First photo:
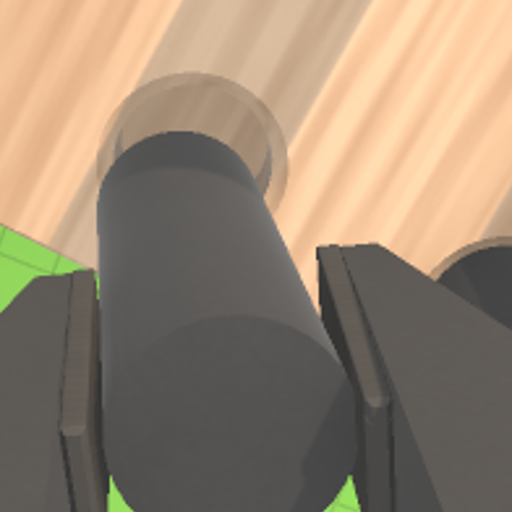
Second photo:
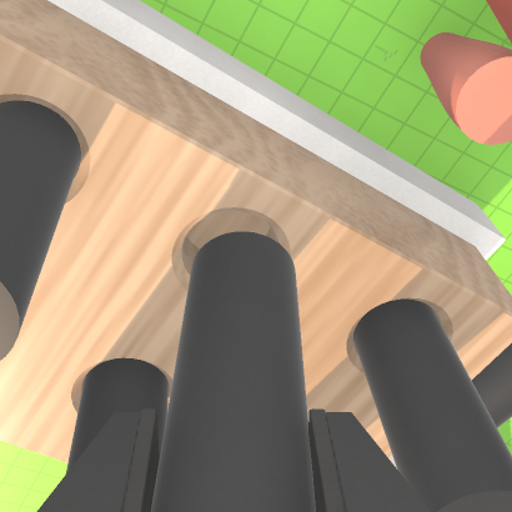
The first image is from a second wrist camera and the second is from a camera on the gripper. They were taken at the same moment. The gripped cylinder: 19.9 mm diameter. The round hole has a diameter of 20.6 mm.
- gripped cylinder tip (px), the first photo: (178, 210)
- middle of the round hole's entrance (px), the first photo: (191, 167)
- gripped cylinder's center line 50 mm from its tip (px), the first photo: (222, 393)
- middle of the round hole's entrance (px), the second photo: (231, 258)
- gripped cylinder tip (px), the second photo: (243, 275)
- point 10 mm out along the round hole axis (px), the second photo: (234, 290)
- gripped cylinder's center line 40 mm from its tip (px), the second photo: (235, 467)
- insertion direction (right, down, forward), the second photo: [-0.06, -0.45, 0.89]
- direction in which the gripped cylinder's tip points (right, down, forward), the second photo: [0.05, -0.44, 0.90]
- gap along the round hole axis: 9.1 mm
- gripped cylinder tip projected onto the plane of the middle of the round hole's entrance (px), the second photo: (239, 247)
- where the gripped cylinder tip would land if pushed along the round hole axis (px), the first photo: (180, 189)

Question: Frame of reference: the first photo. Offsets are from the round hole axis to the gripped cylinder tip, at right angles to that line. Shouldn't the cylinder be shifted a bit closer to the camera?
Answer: Yes

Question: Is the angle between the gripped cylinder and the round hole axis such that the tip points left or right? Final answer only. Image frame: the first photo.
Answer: left

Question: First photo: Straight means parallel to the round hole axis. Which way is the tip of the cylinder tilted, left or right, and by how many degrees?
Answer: Left, 6 degrees

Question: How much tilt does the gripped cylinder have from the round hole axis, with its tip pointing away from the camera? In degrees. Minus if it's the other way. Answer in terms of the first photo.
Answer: 1

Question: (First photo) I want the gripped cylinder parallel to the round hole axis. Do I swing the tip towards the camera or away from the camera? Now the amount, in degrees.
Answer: towards, 1°
